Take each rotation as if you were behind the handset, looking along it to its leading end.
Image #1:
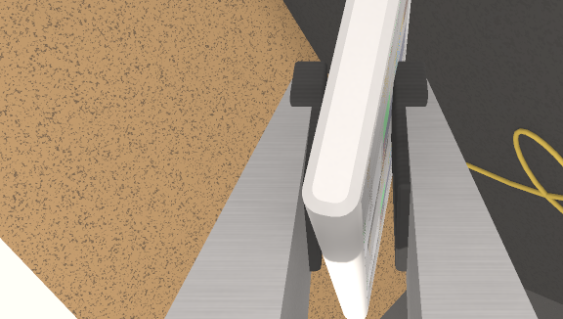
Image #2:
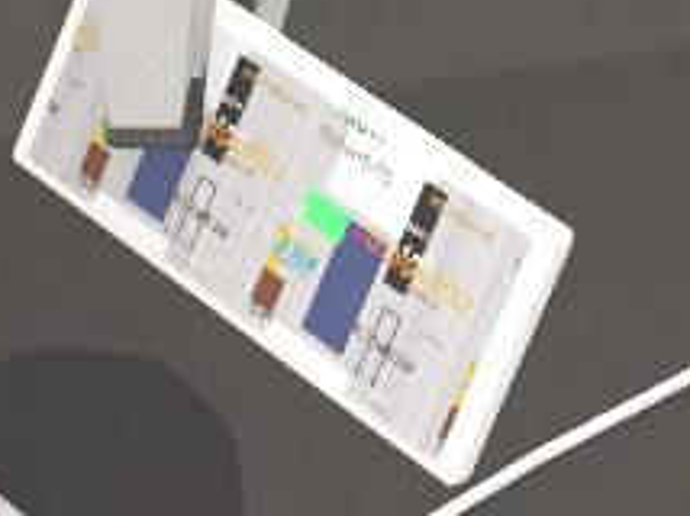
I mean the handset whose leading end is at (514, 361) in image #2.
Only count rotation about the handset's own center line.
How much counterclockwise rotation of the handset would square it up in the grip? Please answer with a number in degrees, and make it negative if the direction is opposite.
10
